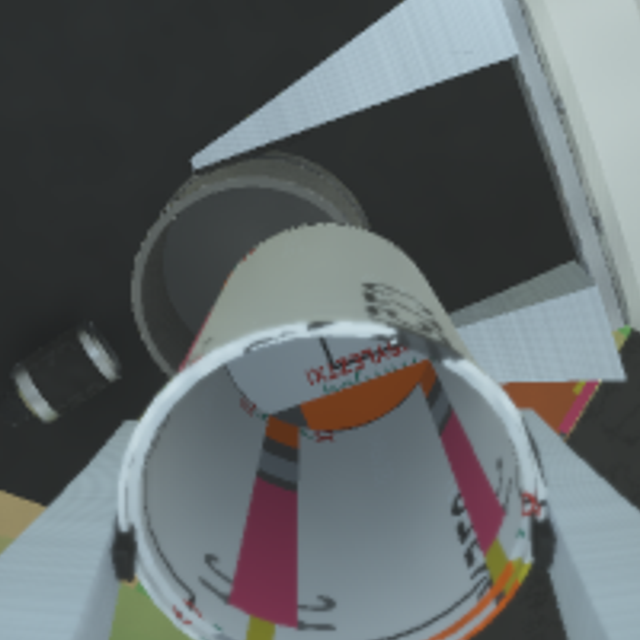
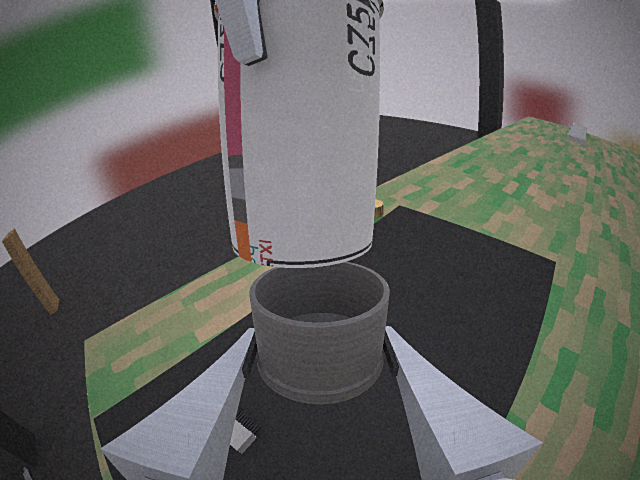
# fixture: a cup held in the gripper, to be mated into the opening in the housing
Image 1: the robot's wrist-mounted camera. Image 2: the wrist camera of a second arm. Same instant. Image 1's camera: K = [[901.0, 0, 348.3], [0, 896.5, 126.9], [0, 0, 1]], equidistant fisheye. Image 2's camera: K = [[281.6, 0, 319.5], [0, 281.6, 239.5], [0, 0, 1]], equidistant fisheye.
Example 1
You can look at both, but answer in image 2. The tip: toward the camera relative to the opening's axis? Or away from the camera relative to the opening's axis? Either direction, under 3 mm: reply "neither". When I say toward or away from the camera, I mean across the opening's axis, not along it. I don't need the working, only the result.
toward

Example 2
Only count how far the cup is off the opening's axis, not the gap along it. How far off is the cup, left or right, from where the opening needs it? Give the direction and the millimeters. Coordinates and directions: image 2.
6.3 mm left

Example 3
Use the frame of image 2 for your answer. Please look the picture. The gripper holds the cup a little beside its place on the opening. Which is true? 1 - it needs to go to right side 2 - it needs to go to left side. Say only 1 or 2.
1

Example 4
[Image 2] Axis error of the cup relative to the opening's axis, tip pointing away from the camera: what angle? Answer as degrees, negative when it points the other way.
0
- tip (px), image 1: [326, 331]
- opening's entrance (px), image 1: [253, 299]
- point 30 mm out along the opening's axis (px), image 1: [244, 337]
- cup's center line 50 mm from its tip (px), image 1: [329, 423]
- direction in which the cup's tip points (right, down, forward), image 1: [-0.03, -0.09, 1.00]
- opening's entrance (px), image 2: [319, 285]
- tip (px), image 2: [302, 239]
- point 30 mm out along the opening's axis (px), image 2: [318, 219]
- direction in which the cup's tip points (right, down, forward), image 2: [0.01, 0.95, 0.32]
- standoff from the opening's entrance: 27.0 mm
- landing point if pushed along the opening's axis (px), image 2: [304, 305]
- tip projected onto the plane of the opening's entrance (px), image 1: [325, 298]
